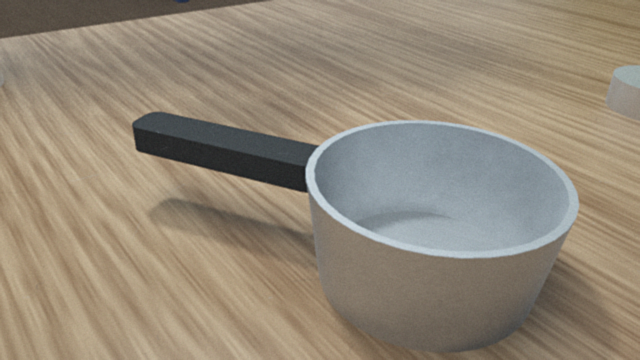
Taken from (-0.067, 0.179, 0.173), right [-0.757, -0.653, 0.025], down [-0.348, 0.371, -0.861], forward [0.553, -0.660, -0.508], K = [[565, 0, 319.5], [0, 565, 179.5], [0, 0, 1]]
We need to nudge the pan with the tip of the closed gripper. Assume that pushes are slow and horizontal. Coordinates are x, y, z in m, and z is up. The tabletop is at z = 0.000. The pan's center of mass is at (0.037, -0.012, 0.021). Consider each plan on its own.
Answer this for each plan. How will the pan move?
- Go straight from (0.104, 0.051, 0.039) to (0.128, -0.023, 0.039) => It slides, and turns clockwise by about 30° (seen from above).
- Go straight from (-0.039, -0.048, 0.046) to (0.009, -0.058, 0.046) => It slides, and turns counterclockwise by about 20° (seen from above).
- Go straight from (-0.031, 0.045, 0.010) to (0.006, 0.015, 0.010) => It slides along with almost no turn.
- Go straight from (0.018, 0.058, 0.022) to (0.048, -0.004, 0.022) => It slides, and turns clockwise by about 10° (seen from above).
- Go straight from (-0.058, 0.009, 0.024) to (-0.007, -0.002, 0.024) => It slides along with almost no turn.
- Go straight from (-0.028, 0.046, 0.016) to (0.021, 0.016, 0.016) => It slides, and turns clockwise by about 15° (seen from above).
